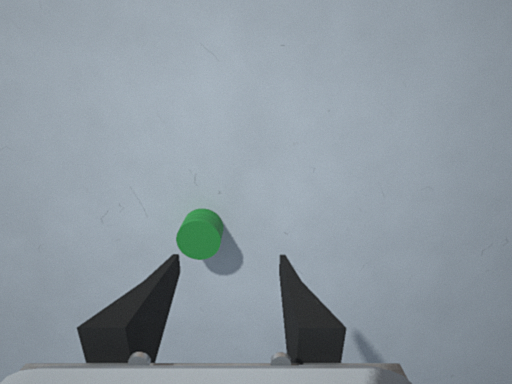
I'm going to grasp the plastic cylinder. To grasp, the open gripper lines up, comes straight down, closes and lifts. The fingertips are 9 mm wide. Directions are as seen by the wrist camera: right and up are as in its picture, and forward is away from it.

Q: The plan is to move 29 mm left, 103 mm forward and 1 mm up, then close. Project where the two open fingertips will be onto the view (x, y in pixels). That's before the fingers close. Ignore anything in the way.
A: [177, 229] and [232, 229]

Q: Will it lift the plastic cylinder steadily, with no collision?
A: Yes.
